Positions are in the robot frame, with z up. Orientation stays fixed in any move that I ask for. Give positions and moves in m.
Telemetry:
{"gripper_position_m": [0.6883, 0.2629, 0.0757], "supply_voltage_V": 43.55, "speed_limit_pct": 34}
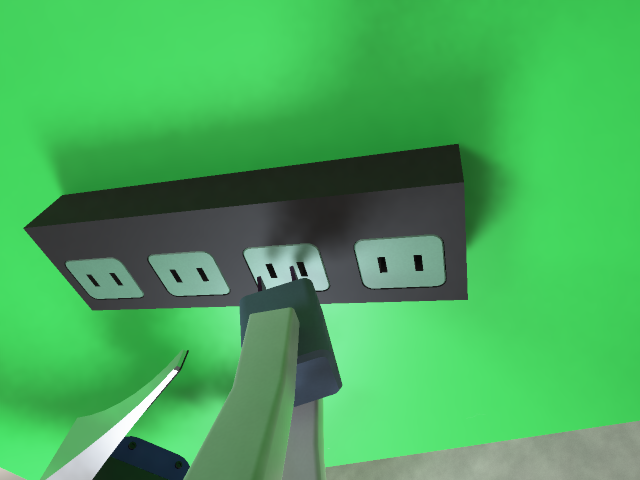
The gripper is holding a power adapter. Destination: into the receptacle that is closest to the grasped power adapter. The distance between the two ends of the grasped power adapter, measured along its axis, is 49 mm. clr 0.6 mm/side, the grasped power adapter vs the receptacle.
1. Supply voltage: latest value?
43.55 V
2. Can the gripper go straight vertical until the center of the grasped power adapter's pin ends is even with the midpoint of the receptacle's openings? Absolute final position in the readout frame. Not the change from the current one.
[0.6883, 0.2629, 0.0714]
